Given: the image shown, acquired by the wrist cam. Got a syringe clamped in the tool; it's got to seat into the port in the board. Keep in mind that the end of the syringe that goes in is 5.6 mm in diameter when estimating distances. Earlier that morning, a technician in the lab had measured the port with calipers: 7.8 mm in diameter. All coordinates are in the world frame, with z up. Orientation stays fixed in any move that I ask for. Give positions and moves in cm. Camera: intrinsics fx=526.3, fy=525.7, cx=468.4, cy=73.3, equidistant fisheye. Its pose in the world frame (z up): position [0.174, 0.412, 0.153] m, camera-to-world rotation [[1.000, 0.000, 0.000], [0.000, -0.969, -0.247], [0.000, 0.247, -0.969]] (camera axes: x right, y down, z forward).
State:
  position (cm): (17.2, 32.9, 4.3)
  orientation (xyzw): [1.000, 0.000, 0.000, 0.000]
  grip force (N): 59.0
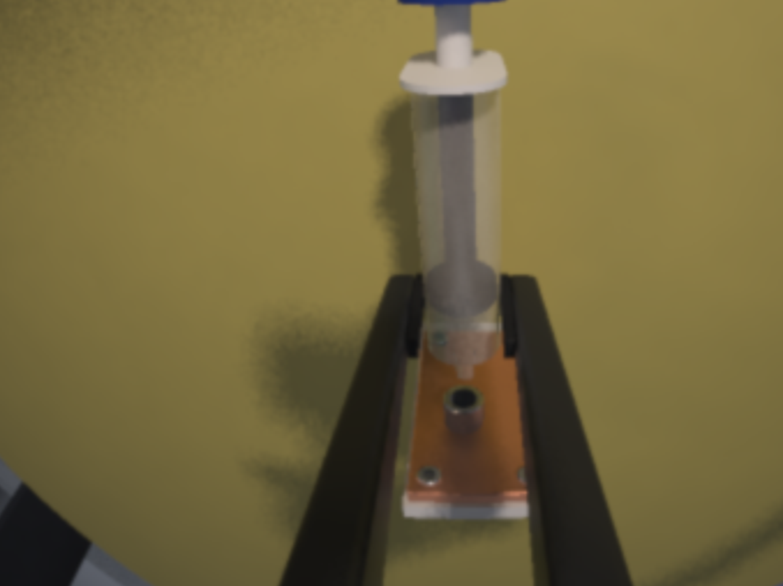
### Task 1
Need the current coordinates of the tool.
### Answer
(17.2, 32.9, 4.3)
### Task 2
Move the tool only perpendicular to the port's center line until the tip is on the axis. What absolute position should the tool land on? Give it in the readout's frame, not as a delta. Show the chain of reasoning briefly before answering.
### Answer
Now at (17.2, 32.9, 4.3)
Move by (0.0, 0.0, 0.3)
x: 17.2 + 0.0 = 17.2
y: 32.9 + 0.0 = 32.9
z: 4.3 + 0.3 = 4.6
Final answer: (17.2, 32.9, 4.6)
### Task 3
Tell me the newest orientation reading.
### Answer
[1.000, 0.000, 0.000, 0.000]
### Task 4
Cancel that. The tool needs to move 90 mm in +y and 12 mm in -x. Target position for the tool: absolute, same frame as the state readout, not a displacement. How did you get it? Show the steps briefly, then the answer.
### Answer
Now at (17.2, 32.9, 4.3)
Move by (-1.2, 9.0, 0.0)
x: 17.2 - 1.2 = 16.0
y: 32.9 + 9.0 = 41.9
z: 4.3 + 0.0 = 4.3
Final answer: (16.0, 41.9, 4.3)
